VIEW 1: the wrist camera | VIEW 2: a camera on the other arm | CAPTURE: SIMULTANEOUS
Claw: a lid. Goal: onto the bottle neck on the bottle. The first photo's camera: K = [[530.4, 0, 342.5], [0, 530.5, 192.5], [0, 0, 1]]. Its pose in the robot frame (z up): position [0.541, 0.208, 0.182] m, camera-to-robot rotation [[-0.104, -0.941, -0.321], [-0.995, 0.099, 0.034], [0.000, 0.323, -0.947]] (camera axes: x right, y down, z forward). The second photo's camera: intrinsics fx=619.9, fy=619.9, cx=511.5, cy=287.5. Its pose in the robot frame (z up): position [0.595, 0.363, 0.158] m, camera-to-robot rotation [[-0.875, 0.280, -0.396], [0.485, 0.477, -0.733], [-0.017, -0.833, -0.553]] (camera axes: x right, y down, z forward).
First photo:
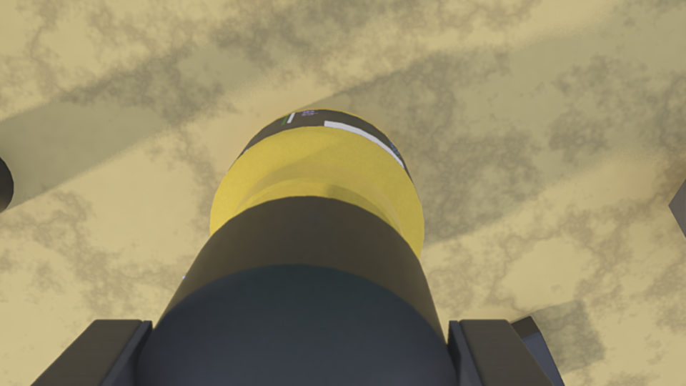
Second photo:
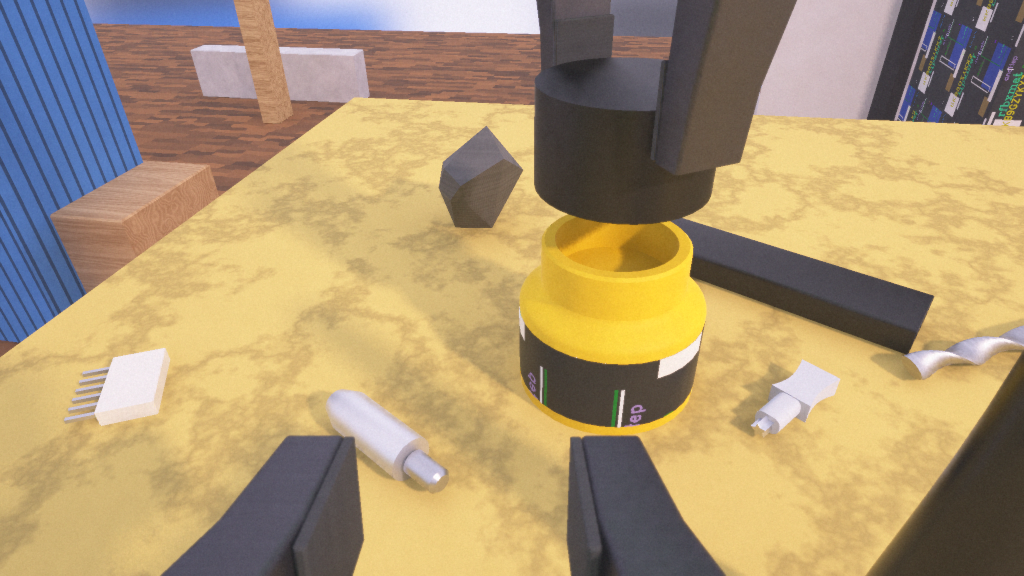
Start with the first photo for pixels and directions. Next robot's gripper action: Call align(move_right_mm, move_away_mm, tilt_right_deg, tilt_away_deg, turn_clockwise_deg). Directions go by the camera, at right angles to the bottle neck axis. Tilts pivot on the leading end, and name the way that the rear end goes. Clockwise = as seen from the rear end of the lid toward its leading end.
align(0.0, 0.0, 0, 0, 0)
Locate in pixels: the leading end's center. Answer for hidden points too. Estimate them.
(308, 309)
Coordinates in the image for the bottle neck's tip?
(313, 269)
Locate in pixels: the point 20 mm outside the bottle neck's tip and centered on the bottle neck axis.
(308, 310)
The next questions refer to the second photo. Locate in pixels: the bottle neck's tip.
(616, 239)
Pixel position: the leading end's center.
(621, 184)
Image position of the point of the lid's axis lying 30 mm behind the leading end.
(629, 87)
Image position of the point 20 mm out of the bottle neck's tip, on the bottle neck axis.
(621, 183)
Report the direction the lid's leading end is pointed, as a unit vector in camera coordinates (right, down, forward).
[0.02, 0.83, 0.55]
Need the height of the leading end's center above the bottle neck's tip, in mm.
19.6 mm
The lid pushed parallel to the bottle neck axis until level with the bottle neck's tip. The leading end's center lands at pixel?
(616, 239)
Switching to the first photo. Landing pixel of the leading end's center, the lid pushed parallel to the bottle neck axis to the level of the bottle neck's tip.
(313, 269)
